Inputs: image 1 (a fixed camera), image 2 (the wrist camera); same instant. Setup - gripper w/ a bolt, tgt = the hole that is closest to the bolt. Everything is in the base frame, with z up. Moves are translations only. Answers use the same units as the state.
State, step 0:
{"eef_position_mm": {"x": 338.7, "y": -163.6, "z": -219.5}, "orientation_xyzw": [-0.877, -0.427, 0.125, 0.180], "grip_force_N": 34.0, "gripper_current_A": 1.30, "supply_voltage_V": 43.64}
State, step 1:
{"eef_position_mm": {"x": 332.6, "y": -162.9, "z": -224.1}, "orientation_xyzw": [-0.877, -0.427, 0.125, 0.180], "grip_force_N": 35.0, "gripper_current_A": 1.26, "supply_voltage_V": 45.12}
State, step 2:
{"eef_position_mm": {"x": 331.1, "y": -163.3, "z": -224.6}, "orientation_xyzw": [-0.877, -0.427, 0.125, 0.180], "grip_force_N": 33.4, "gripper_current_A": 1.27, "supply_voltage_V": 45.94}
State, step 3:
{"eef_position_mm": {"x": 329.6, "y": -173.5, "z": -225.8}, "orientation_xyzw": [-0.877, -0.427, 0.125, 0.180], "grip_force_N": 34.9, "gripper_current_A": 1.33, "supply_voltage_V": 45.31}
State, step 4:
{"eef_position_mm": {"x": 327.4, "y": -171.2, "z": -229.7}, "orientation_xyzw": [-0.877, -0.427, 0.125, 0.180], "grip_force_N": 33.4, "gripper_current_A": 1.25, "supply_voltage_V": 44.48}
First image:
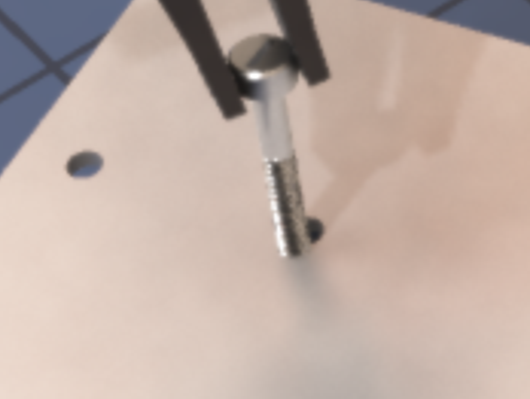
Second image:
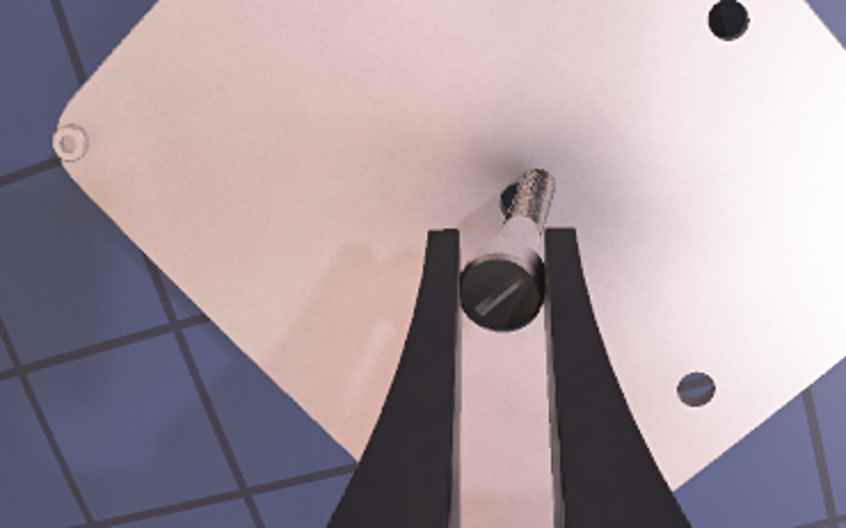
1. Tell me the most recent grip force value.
33.4 N

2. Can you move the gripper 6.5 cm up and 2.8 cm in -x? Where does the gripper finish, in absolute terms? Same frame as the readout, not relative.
{"x": 299.4, "y": -171.2, "z": -164.7}
